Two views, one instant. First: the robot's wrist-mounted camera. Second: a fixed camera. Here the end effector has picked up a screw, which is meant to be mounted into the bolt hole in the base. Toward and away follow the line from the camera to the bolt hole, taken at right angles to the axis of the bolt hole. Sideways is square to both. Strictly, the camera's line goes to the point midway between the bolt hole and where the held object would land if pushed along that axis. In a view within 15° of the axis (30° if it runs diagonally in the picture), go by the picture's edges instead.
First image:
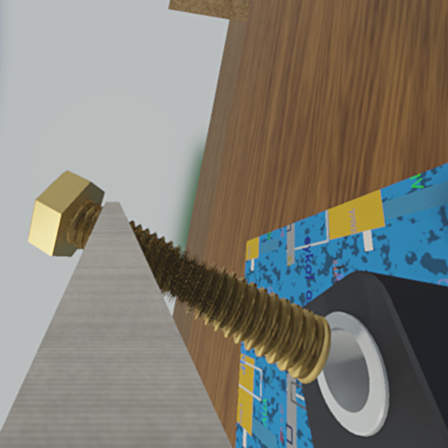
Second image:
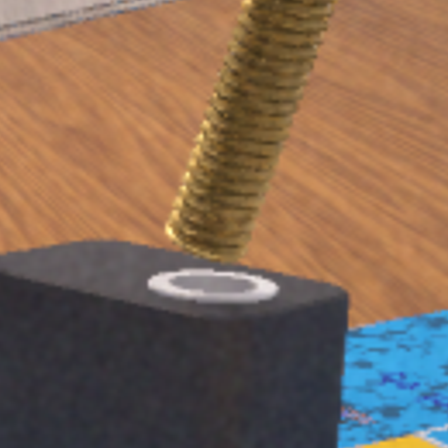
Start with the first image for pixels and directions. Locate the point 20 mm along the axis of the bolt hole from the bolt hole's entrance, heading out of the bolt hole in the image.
(271, 350)

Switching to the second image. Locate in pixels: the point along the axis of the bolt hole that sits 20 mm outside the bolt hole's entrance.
(218, 196)

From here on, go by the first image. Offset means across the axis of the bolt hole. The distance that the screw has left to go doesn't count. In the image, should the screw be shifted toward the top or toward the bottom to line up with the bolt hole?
Toward the bottom

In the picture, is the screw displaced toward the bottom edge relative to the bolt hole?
No

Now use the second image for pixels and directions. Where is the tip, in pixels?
(204, 243)

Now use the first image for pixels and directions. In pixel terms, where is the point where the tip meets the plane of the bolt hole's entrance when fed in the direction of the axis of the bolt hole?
(352, 359)

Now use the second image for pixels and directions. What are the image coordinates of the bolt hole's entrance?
(213, 283)

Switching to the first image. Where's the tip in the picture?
(314, 350)

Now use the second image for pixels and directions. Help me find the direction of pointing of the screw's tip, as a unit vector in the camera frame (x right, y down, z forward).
[-0.31, 0.77, 0.56]

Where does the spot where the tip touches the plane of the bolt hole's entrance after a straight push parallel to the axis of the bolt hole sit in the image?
(202, 287)

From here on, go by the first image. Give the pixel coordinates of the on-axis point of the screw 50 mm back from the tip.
(158, 264)

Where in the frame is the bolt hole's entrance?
(342, 367)

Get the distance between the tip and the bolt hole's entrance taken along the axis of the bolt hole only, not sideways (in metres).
0.010 m

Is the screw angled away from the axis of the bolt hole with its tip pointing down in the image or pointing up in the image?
Down

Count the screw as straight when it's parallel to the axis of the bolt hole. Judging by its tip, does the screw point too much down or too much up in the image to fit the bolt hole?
down

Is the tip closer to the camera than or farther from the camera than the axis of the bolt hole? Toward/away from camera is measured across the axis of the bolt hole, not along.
Closer

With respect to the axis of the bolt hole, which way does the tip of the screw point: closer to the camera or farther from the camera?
Closer

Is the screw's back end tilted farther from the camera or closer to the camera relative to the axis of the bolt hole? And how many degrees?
Farther, 7°
